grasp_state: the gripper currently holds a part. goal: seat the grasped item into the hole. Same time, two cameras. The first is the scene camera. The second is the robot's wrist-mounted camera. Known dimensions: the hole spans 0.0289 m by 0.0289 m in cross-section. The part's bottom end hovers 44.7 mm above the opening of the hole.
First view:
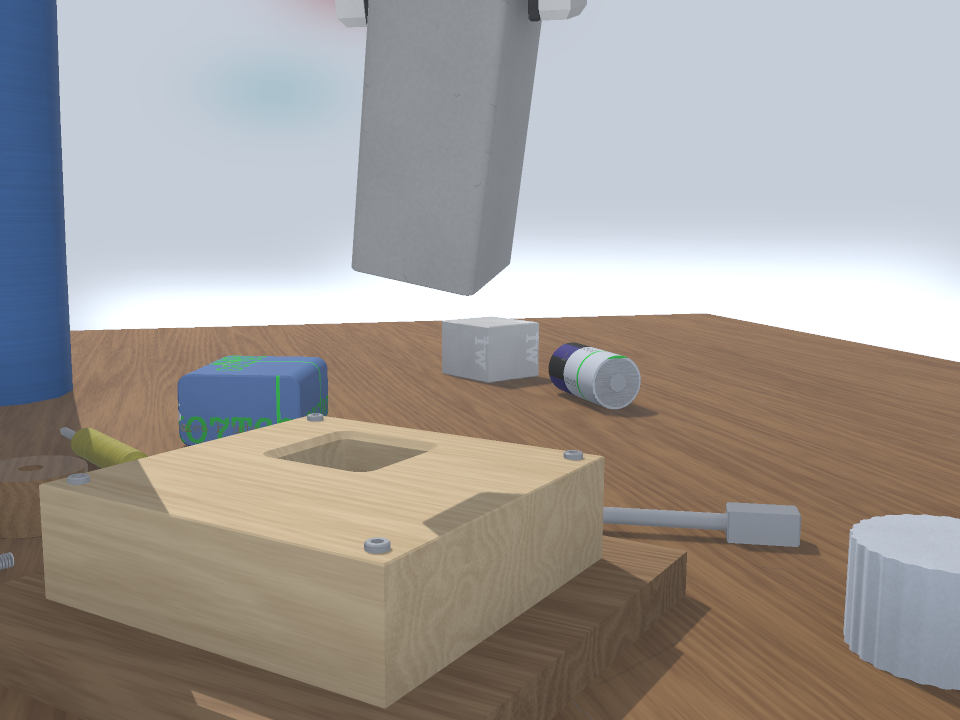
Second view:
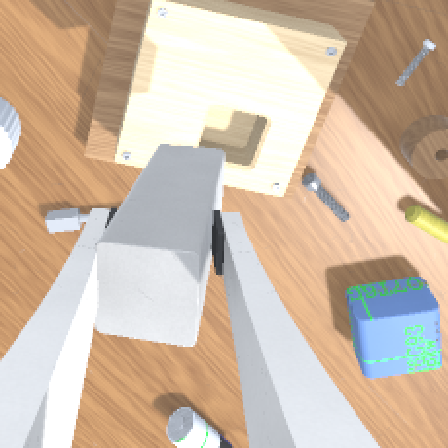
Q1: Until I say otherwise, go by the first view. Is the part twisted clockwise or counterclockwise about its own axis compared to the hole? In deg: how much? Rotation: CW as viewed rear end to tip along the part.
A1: Counterclockwise, 13°
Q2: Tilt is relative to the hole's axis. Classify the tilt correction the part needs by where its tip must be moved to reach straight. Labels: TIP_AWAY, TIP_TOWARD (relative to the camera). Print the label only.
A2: TIP_TOWARD
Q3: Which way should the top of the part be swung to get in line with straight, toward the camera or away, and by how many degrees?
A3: Away from the camera, 15°
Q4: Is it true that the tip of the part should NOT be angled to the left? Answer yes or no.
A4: yes
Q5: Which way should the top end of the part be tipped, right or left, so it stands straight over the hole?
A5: It should be tipped left.
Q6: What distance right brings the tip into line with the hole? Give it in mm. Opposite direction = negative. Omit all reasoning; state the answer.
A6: -18.7
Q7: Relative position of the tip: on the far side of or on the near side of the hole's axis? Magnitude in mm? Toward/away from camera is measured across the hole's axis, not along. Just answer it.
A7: Near side, 13.9 mm
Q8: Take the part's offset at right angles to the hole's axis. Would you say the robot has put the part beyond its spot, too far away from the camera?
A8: No
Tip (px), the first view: (433, 266)
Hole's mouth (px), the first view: (352, 449)
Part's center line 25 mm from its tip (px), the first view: (444, 154)
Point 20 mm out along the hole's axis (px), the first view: (351, 367)
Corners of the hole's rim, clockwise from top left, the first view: (266, 454), (344, 431), (436, 445), (363, 471)
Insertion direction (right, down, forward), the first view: [-0.01, 0.99, 0.15]
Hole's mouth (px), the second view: (231, 138)
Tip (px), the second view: (189, 178)
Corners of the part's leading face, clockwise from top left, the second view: (157, 143), (225, 149), (221, 213), (155, 206)
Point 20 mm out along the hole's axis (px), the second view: (236, 159)
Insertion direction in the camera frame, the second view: [0.04, -0.45, 0.89]
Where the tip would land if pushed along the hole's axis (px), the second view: (185, 128)
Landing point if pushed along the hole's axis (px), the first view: (433, 462)
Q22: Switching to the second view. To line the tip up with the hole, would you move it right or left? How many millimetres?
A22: Right, 21.3 mm
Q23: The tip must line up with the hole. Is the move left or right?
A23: Right
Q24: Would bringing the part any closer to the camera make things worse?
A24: Yes
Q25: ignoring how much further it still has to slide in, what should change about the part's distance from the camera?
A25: make it farther
